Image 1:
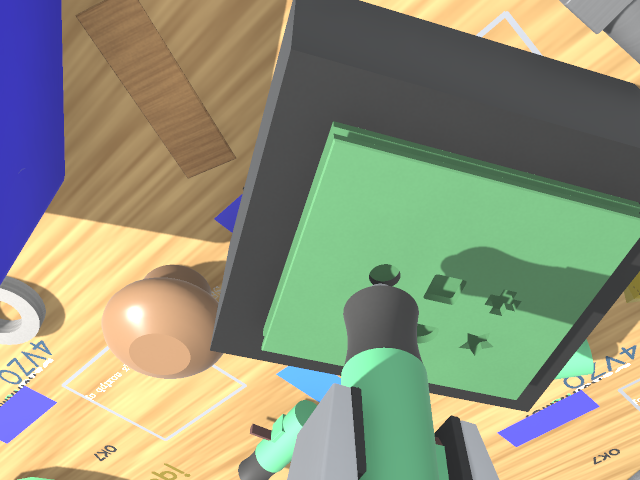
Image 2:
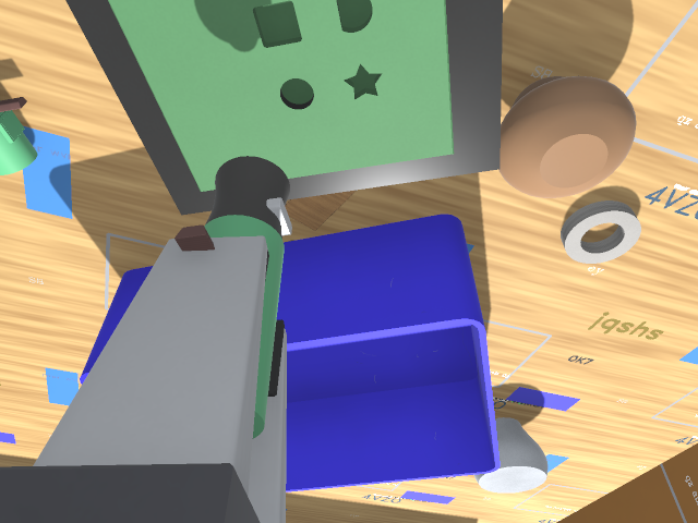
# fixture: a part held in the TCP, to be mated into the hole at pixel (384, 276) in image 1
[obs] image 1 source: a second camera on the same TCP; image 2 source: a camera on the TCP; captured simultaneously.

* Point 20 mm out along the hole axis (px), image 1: (391, 332)

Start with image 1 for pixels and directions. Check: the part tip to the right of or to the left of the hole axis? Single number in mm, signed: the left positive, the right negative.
1.7

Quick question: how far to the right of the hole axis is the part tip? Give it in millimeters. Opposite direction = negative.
-1.7

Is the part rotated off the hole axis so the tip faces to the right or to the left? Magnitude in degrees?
Right, 2°
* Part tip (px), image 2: (256, 168)
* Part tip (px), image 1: (379, 295)
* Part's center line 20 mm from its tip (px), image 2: (244, 231)

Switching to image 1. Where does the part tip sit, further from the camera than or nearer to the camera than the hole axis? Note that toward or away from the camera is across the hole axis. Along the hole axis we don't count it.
Nearer

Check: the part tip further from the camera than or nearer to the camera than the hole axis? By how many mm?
Nearer, 11.4 mm

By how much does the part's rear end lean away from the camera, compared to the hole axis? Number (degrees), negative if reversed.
-1
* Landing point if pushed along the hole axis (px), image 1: (373, 242)
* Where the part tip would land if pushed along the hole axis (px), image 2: (266, 123)
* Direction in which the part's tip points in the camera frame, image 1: [0.04, -0.59, 0.80]
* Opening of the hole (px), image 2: (297, 94)

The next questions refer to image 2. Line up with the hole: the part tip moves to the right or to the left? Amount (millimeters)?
Right, 6.1 mm
